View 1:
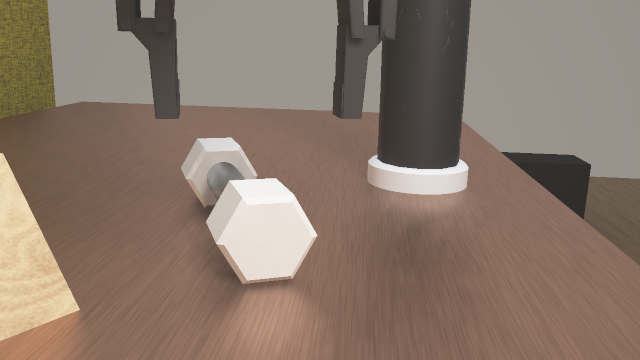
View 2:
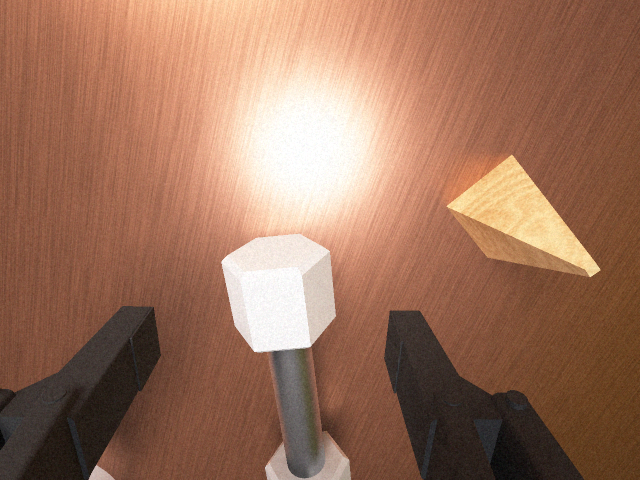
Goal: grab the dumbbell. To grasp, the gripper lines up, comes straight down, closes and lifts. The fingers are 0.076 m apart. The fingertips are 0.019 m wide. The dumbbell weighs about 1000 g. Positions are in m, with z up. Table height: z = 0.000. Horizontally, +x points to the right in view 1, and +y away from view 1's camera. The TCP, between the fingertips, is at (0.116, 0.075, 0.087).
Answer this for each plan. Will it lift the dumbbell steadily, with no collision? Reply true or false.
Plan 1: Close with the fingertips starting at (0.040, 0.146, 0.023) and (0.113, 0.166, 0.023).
true
